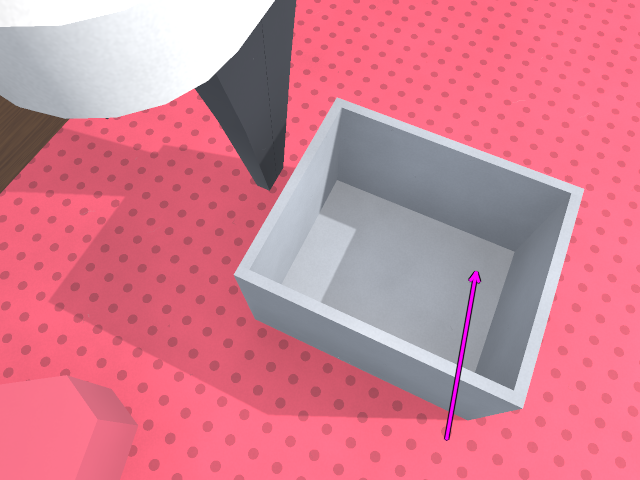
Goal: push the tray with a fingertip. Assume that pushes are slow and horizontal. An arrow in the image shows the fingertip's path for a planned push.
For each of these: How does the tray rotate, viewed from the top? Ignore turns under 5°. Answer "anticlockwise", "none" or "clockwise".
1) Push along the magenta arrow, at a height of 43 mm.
anticlockwise
